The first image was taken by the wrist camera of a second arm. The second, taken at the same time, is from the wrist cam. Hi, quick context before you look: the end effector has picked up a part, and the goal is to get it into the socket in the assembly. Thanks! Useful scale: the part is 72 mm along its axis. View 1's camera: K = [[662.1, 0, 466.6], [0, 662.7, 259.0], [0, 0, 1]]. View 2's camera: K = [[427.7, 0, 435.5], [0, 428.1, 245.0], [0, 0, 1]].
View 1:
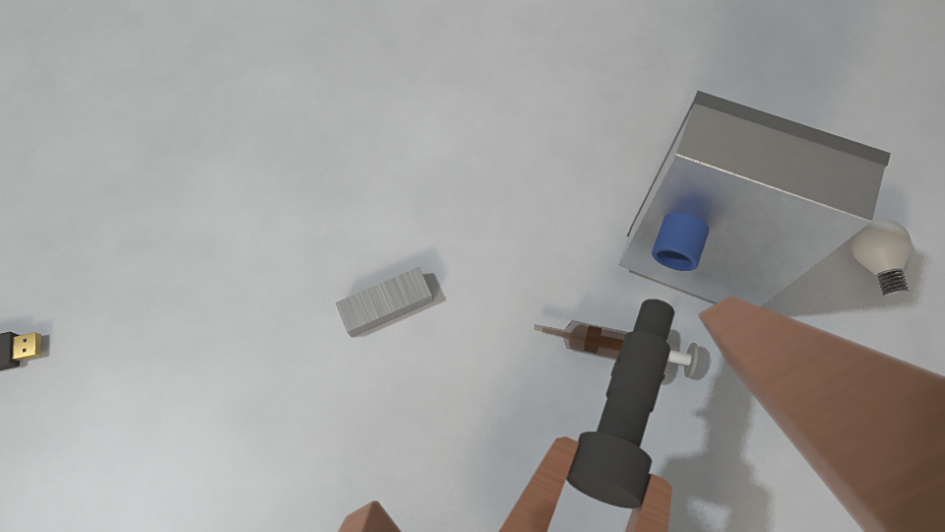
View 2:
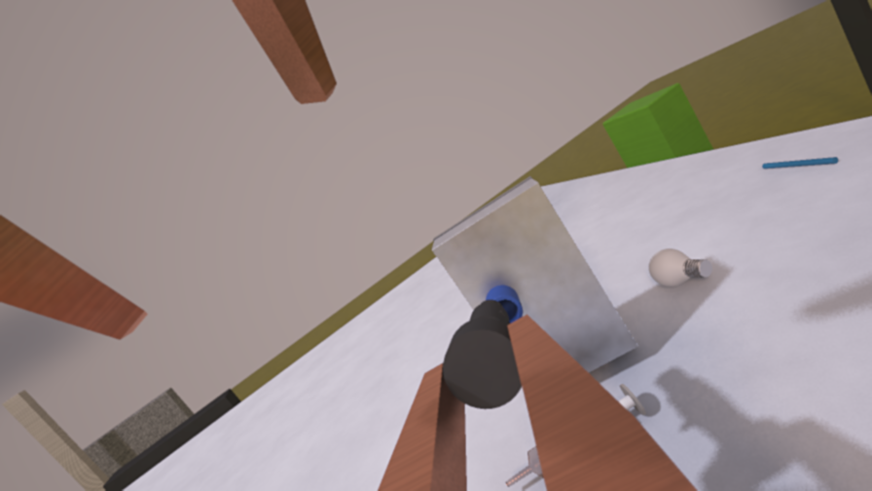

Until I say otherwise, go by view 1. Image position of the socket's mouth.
[674, 259]
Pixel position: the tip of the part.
[658, 308]
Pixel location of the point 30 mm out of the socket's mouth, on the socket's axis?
[651, 325]
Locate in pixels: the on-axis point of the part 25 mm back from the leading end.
[640, 365]
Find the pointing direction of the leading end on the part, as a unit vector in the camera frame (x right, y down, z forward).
[0.39, -0.78, 0.49]
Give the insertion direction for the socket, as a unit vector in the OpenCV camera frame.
[0.40, -0.86, 0.32]
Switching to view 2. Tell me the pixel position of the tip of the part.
[490, 312]
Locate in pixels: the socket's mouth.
[505, 312]
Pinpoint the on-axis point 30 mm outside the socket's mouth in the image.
[511, 337]
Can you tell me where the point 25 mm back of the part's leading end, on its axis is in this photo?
[488, 326]
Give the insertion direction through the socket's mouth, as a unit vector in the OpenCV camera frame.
[0.06, -0.24, 0.97]
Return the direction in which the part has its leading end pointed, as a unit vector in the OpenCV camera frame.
[0.16, -0.09, 0.98]
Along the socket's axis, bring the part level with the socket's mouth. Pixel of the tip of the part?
[487, 291]
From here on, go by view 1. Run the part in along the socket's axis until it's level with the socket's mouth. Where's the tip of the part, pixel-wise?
[680, 244]
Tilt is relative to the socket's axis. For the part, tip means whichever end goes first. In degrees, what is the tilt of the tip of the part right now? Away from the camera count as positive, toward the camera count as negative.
+10.6°
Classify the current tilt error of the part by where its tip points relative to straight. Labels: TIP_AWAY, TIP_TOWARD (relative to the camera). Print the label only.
TIP_AWAY
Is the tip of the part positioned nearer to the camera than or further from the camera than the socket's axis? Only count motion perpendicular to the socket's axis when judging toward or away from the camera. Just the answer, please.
nearer
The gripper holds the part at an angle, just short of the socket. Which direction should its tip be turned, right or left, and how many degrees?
Right, 1.6 degrees
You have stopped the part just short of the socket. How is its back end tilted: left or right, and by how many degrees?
Right, 1.6°
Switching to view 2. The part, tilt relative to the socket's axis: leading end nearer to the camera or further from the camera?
further
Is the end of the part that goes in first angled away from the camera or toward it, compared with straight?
away
